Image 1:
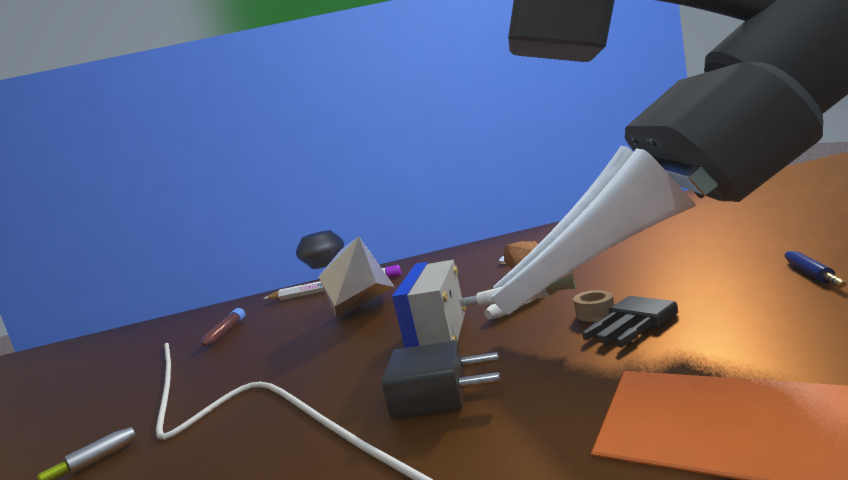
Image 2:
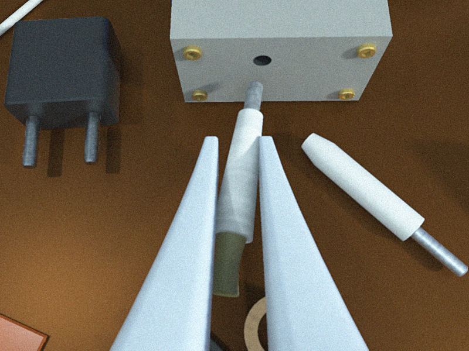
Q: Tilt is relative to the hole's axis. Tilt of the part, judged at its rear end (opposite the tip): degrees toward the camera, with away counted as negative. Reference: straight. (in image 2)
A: 6°
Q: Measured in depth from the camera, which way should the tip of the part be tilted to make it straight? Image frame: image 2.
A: Toward the camera
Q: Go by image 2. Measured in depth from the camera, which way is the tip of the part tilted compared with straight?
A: Away from the camera
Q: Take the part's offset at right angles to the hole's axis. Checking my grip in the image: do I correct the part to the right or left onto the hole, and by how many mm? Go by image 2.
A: Right, 2 mm
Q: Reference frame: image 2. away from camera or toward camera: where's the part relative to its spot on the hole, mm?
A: away from camera, 5 mm
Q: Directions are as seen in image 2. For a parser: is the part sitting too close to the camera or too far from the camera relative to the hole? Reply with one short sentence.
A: It is too far from the camera.
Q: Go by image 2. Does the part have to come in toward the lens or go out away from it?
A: in
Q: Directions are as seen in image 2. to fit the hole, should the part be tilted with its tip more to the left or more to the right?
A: left
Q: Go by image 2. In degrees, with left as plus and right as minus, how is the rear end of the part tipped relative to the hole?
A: +8°
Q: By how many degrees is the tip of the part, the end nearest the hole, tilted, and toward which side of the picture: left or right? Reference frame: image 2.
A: 8° to the right
